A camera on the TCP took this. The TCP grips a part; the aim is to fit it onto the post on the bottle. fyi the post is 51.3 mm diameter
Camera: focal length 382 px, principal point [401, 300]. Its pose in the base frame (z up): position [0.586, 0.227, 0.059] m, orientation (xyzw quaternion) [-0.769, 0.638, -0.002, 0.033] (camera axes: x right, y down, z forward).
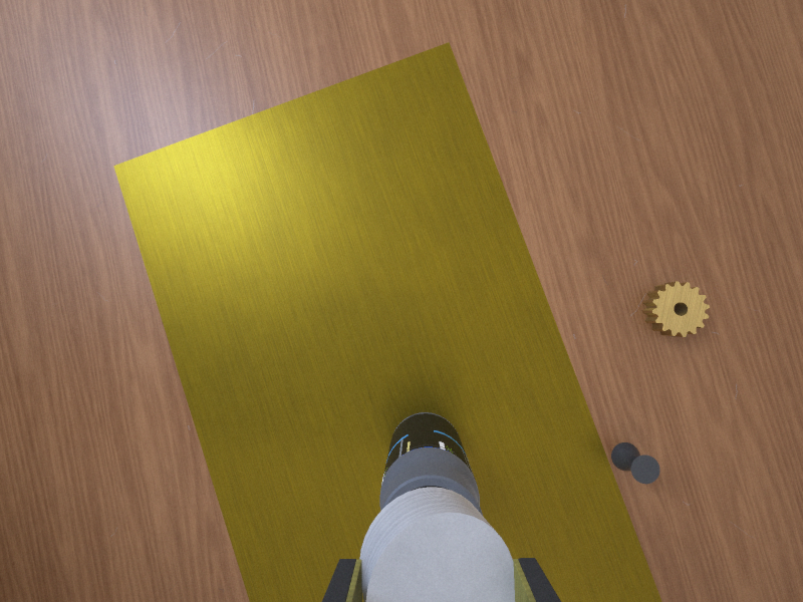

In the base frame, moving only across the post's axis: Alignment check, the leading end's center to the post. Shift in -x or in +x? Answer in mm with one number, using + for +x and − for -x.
-3.5

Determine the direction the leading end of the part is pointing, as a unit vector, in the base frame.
[-0.06, 0.23, -0.97]

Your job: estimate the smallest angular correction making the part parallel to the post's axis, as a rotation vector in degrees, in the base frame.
[-14, -4, 0]

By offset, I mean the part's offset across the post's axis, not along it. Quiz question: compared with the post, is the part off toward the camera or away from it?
Toward it

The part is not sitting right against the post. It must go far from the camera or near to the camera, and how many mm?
Far from the camera, by 4.3 mm.

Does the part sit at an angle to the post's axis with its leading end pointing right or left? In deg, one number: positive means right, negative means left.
-14

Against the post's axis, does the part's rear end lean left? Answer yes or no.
No

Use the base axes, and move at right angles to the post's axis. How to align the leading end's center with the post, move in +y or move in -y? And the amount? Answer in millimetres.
-y, 3.8 mm

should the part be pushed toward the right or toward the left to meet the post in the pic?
toward the right

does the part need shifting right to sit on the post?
yes

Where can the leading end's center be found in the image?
[426, 556]

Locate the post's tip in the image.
[431, 530]

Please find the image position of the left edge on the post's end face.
[380, 532]

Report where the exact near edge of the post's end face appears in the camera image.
[428, 478]

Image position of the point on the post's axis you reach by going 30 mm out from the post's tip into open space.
[434, 570]

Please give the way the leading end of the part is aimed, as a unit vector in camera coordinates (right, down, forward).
[-0.20, 0.07, 0.98]

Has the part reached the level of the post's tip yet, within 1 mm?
No

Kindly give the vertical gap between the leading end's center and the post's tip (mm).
27.8 mm

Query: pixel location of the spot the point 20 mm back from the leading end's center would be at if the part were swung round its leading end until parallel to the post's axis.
[428, 590]

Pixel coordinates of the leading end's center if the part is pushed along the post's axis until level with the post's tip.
[425, 521]
